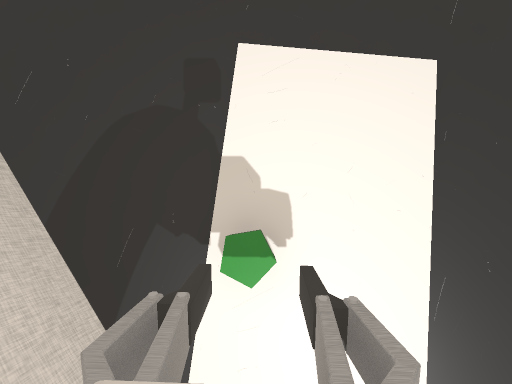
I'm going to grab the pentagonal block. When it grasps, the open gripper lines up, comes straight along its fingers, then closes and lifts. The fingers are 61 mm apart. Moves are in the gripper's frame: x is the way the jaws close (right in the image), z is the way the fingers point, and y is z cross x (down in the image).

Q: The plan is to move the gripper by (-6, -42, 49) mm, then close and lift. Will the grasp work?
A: No.

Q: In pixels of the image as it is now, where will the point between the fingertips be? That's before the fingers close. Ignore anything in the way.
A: (251, 206)

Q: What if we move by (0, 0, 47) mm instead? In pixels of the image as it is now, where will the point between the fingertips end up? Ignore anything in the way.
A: (257, 254)

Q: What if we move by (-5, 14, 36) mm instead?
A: (251, 275)

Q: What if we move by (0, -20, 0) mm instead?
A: (255, 253)

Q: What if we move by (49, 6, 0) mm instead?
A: (325, 290)
